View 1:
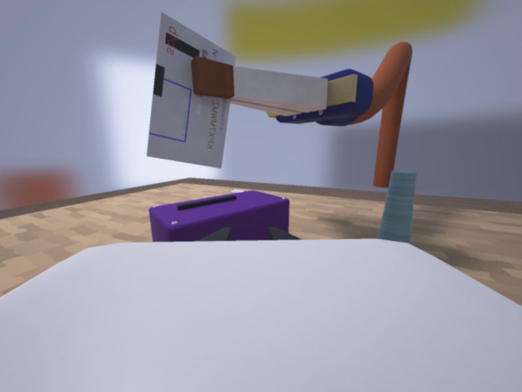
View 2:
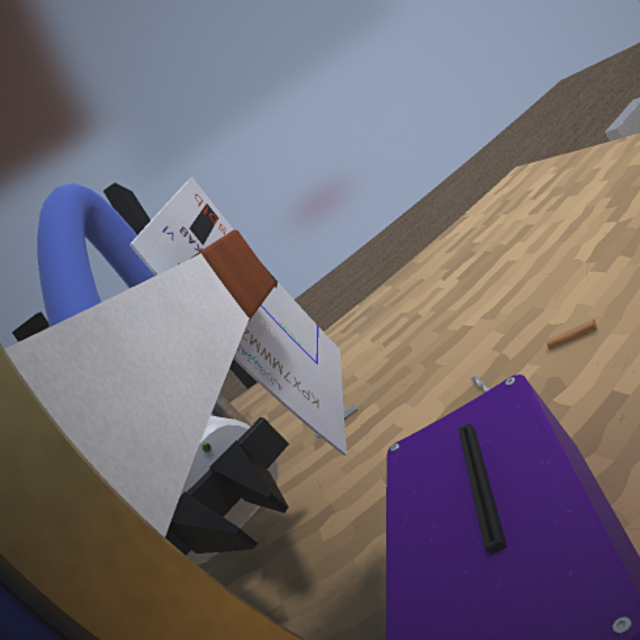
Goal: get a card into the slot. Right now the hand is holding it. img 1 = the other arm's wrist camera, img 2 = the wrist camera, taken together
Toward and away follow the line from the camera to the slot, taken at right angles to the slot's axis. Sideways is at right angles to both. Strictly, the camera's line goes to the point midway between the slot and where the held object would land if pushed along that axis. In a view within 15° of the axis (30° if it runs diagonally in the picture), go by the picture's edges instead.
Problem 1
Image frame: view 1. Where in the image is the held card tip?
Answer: (188, 163)
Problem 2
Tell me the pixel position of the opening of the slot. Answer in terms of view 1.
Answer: (209, 200)
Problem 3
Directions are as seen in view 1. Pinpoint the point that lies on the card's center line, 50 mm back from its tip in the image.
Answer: (196, 91)
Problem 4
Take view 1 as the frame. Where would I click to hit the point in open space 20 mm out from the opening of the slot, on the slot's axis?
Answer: (207, 178)
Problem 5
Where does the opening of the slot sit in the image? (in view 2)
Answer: (475, 477)
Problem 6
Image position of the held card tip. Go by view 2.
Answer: (342, 396)
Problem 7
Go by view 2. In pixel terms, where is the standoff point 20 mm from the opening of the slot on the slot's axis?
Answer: (441, 441)
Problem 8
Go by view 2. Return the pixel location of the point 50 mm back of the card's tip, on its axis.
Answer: (244, 297)
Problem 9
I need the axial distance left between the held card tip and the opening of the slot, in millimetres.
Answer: 36.6 mm
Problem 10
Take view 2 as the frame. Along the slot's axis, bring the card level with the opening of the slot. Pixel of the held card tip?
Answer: (402, 460)
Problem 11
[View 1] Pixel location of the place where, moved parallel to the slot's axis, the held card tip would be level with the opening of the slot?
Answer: (192, 212)
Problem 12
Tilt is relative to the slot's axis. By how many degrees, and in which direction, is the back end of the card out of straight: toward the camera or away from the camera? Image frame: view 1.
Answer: 6°, away from the camera
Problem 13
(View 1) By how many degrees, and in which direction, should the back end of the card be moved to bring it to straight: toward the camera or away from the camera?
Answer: 6°, toward the camera
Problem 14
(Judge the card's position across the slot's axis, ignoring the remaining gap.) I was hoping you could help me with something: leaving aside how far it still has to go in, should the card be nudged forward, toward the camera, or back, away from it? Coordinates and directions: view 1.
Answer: back
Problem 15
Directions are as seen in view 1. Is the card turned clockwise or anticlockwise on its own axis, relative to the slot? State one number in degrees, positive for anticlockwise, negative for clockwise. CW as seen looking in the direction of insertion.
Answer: 0
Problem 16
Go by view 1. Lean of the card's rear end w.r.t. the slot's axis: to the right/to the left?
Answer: Right
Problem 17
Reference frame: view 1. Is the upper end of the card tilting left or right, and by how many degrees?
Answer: Right, 11 degrees
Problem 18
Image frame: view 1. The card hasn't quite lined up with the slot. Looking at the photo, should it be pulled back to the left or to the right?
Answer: It should be pulled back to the right.
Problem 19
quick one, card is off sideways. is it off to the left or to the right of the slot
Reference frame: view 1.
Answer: to the left
